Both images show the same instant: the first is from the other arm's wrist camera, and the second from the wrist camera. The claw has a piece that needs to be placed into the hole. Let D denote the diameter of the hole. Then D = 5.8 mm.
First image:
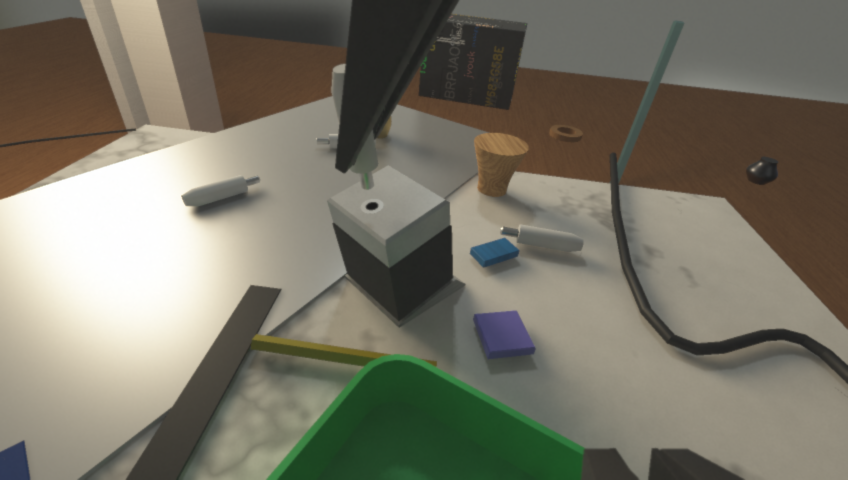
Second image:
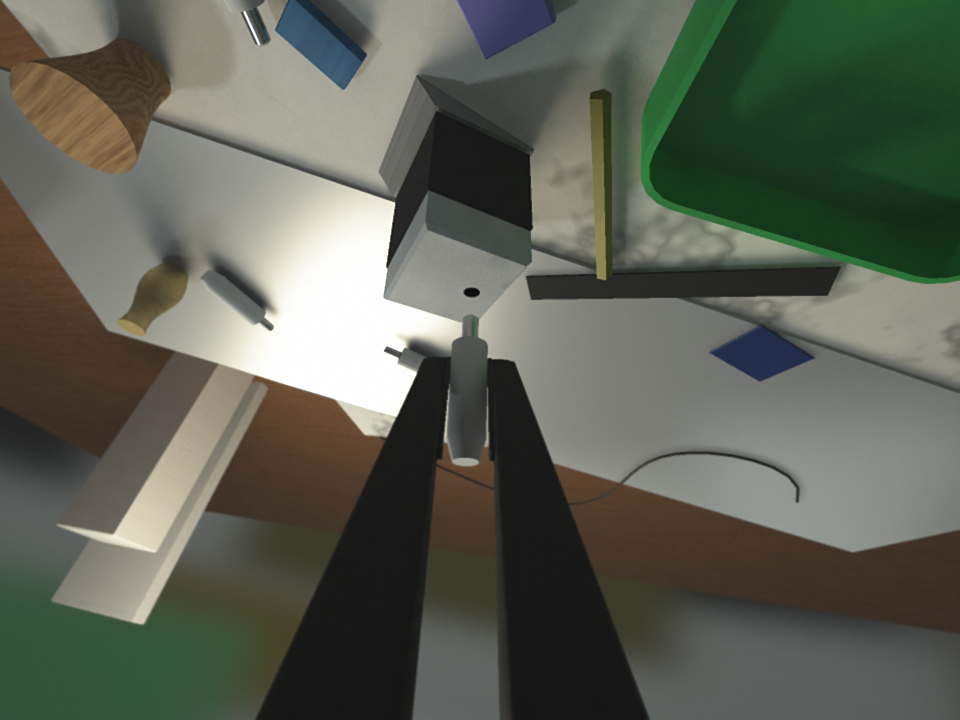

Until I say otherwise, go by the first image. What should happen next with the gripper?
It's lined up and straight, so guide it straight in.
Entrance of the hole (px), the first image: (372, 206)
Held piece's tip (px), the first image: (368, 187)
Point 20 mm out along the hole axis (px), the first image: (364, 167)
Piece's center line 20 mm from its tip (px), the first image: (359, 145)
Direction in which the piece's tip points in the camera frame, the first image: [0.07, 0.72, 0.69]
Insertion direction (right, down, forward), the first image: [0.07, 0.72, 0.69]
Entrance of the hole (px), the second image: (471, 292)
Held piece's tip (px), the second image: (470, 317)
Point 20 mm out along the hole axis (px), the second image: (469, 341)
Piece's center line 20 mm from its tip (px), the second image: (468, 370)
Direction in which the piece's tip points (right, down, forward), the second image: [0.02, -0.87, 0.49]
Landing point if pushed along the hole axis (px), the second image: (471, 292)
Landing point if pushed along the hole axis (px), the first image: (371, 206)
